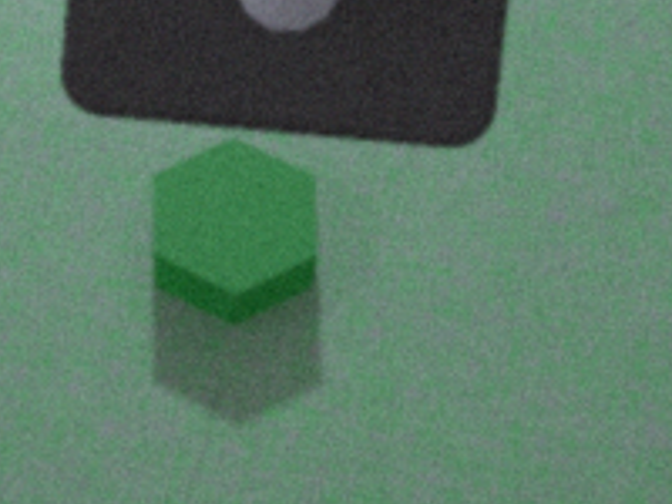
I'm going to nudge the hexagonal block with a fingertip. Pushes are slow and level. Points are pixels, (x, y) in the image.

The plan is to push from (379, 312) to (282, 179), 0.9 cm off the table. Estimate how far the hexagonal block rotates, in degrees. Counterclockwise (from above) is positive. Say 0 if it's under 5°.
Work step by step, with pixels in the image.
In the image, it goes mostly up.
The center of mass is at (233, 230).
The push's line passes right of the center of mass.
Pushing up, right of the center of mass, turns it counterclockwise.
Answer: 39
